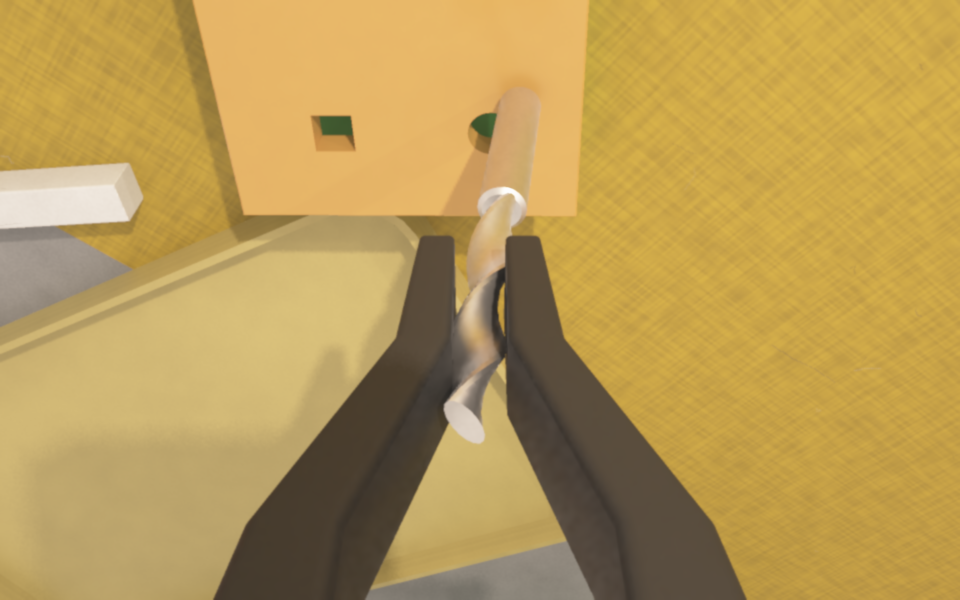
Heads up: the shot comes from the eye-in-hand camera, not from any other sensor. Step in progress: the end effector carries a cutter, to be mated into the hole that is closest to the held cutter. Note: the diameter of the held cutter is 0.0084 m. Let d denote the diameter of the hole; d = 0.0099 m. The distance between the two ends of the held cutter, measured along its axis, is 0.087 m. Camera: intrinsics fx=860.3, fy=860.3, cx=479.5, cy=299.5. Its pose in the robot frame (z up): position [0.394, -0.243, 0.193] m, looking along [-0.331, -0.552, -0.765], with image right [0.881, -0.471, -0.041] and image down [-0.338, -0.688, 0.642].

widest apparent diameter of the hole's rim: 46 px
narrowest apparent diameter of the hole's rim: 41 px
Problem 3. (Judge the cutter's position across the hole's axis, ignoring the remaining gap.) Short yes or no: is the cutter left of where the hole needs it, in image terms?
No
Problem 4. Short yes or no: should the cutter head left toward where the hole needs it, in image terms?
Yes
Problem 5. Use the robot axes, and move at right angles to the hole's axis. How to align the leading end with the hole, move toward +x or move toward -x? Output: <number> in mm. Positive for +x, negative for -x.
-9
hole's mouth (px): (490, 133)
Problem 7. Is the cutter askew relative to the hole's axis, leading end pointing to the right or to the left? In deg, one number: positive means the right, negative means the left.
4
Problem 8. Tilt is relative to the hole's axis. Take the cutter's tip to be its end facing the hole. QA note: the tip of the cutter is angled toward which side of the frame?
Right
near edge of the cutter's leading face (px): (521, 88)
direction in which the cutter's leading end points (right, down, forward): [0.12, -0.64, 0.76]
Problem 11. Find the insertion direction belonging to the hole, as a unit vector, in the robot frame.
[0.00, 0.00, -1.00]
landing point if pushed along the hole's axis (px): (520, 99)
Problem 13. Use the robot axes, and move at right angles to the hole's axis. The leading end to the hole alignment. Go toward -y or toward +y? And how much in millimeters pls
-y, 4 mm
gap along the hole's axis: 2 mm
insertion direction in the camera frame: [0.04, -0.64, 0.77]
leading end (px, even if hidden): (520, 104)
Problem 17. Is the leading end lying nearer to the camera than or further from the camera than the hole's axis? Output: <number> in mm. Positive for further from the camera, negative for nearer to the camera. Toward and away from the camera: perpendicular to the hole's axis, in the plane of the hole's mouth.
-8
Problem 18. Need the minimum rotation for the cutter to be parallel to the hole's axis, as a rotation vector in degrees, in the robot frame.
[2, 4, 0]
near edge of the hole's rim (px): (491, 112)
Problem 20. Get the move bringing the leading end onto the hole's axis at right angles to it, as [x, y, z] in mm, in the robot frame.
[-9.1, -4.3, 0.0]
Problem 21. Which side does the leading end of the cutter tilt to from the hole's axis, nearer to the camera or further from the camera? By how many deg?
0°
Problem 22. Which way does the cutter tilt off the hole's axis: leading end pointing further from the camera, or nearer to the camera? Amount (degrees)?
0°
